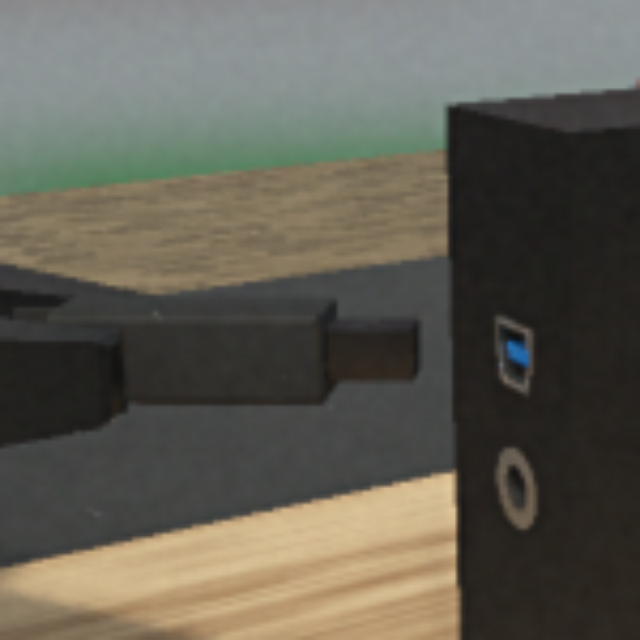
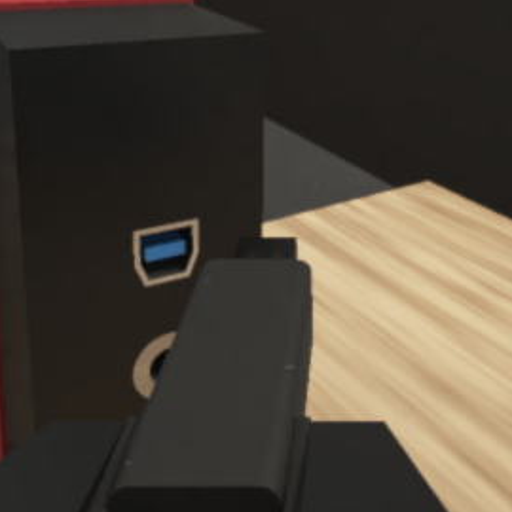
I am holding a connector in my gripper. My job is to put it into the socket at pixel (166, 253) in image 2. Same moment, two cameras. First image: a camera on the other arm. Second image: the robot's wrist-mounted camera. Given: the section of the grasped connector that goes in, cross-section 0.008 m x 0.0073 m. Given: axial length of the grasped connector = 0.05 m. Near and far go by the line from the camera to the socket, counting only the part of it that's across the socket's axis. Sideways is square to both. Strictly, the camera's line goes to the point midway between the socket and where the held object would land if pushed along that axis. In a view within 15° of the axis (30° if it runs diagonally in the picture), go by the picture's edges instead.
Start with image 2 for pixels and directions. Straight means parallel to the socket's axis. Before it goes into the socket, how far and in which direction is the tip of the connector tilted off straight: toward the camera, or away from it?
21° away from the camera
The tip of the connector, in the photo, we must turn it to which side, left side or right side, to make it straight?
left
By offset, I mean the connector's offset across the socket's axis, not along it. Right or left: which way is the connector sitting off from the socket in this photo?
right
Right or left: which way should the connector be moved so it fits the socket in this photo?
left
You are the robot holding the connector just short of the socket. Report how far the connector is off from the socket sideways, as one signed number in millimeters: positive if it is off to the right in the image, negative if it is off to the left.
+10.1 mm
